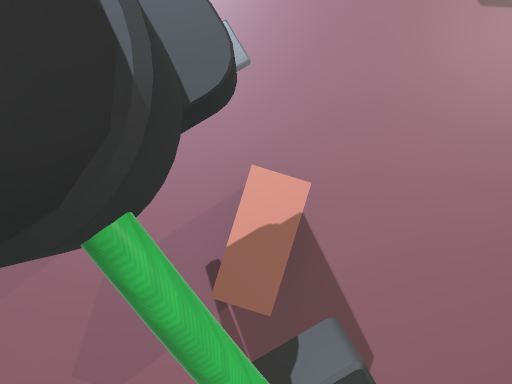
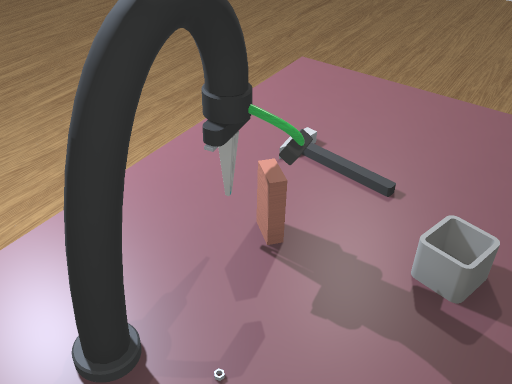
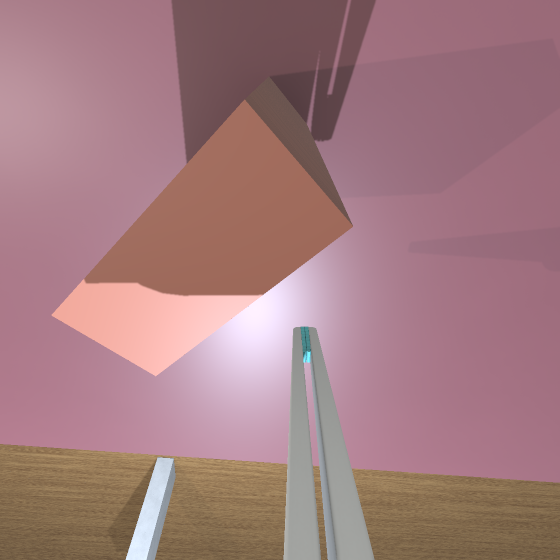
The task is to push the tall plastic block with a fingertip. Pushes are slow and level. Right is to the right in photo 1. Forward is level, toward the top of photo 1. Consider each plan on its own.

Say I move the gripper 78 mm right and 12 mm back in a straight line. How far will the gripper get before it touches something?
About 43 mm

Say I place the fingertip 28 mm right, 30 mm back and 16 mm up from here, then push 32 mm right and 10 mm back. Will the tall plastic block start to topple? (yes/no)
yes
